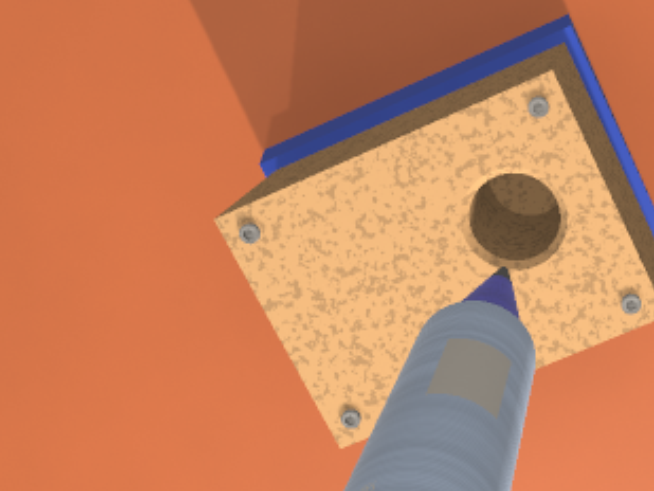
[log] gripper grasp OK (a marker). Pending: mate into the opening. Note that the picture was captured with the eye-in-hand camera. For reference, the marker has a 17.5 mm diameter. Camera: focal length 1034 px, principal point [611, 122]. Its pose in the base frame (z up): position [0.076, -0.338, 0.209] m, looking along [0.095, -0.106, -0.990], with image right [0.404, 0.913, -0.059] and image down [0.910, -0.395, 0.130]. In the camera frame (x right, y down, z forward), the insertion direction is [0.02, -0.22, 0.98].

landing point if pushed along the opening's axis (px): [519, 224]
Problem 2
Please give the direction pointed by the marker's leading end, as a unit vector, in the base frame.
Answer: [-0.10, 0.00, -0.99]
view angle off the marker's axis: 22 degrees
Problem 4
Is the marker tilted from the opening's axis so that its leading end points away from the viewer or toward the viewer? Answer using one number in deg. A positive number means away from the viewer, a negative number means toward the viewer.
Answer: 0
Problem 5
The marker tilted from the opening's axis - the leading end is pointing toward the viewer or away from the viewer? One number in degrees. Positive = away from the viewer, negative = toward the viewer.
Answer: 0
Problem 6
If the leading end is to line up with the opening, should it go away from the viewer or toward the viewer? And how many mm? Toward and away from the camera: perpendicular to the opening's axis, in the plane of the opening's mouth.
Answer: 0.6 mm toward
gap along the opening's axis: 26.1 mm
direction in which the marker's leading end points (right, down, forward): [0.02, -0.22, 0.98]
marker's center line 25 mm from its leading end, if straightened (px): [484, 330]
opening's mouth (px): [513, 219]
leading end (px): [503, 271]
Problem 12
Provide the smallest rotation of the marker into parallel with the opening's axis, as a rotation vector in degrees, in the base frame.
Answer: [0, 0, 0]
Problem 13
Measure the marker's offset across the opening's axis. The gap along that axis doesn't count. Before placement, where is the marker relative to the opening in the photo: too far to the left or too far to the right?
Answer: It's too far to the right.
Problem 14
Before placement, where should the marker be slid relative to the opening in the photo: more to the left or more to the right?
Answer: It should be slid more to the left.
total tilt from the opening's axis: 0 degrees
